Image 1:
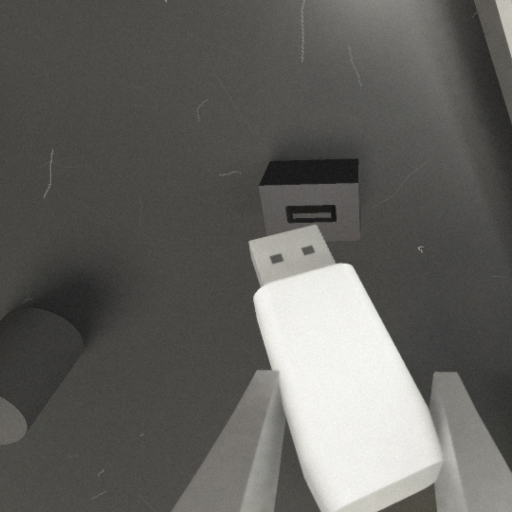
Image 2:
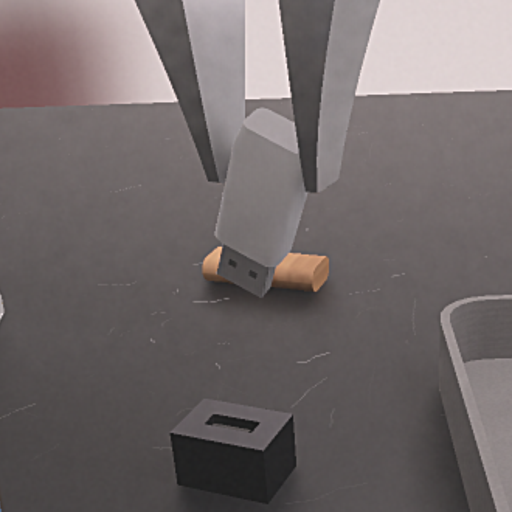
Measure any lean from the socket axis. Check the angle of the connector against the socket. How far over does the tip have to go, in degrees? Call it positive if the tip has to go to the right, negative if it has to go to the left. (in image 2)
+13°
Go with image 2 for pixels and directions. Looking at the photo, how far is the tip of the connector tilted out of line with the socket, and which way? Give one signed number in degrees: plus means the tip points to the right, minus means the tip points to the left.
-13°
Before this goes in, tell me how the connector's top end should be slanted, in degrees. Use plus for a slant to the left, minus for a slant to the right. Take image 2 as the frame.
+13°
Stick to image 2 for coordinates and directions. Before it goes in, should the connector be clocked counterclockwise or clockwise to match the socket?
counterclockwise
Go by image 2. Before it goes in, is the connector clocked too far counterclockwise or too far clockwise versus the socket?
clockwise
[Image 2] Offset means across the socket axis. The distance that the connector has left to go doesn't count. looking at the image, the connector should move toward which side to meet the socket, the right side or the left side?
the left side
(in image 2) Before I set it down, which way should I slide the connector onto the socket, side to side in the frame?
Left
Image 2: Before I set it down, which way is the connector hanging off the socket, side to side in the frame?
Right
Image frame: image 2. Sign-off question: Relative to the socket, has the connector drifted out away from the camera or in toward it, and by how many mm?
Out away from the camera, 11.2 mm
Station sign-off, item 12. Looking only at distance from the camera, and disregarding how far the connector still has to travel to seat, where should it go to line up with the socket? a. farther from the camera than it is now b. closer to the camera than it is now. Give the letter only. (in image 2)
b
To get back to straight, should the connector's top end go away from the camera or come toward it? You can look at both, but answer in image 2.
Away
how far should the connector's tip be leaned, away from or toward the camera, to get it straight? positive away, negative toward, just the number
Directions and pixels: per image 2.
-23°
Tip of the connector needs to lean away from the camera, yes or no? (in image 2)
No
